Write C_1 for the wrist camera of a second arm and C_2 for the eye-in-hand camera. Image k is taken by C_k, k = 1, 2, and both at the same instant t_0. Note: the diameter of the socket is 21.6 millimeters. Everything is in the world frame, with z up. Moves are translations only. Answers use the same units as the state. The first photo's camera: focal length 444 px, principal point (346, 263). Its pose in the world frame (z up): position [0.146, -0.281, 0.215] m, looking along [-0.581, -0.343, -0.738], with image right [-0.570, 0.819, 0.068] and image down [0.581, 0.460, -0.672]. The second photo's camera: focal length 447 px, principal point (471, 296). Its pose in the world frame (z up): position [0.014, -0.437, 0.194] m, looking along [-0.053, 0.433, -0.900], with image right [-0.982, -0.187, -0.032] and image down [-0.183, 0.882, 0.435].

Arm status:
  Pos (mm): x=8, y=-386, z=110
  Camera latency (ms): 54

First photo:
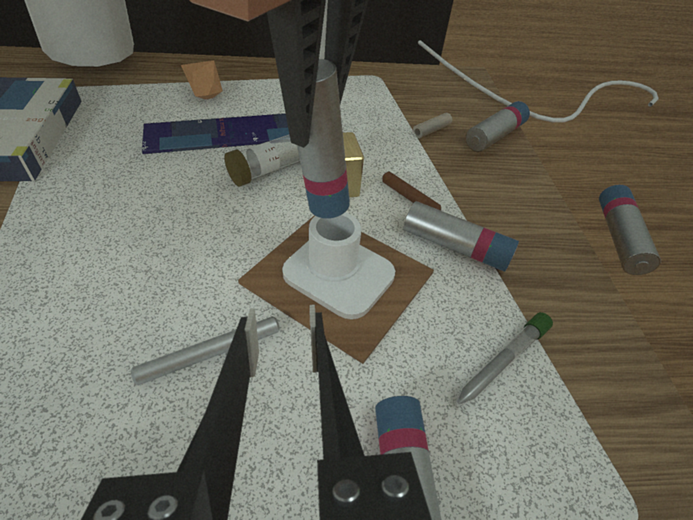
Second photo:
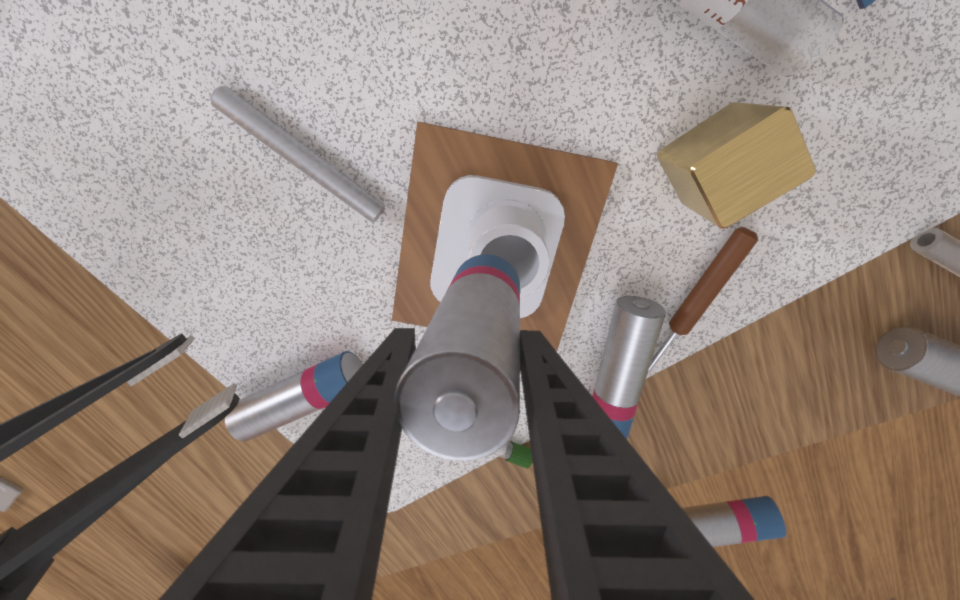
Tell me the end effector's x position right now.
8
